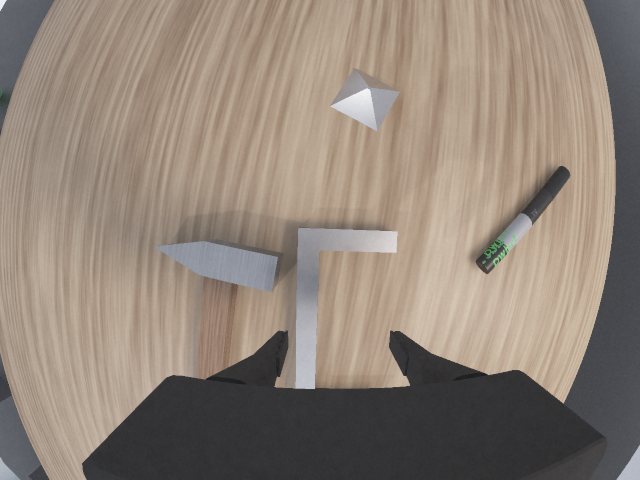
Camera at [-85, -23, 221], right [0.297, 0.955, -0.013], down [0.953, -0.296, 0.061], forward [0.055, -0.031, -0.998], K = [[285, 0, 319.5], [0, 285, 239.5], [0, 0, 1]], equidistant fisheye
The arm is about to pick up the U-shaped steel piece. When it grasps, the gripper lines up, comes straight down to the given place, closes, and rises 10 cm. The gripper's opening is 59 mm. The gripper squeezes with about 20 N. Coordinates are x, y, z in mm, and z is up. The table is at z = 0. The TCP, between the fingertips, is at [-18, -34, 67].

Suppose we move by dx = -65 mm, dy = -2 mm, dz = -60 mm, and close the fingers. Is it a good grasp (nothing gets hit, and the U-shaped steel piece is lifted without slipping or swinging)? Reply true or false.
false

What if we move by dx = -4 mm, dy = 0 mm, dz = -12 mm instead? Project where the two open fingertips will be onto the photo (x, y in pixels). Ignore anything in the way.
[288, 324] and [383, 325]

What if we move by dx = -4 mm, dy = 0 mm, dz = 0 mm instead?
[285, 332] and [387, 332]
